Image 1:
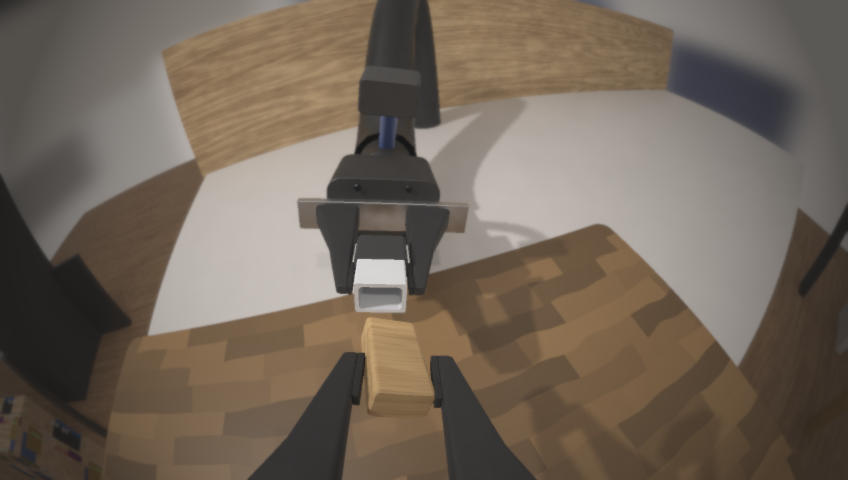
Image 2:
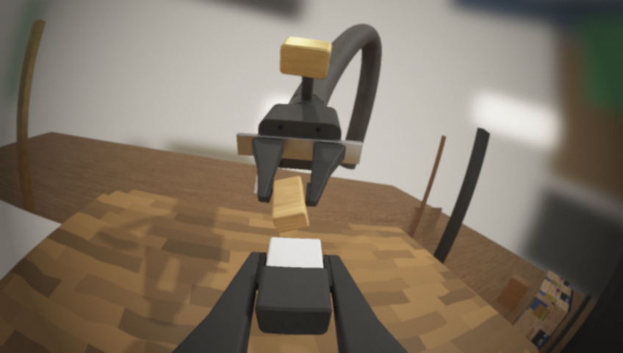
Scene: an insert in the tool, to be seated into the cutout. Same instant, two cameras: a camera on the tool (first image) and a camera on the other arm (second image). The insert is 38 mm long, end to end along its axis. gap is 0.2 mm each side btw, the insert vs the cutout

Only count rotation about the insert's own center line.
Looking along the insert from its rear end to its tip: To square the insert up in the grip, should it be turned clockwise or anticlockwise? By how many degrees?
Anticlockwise, 14 deg
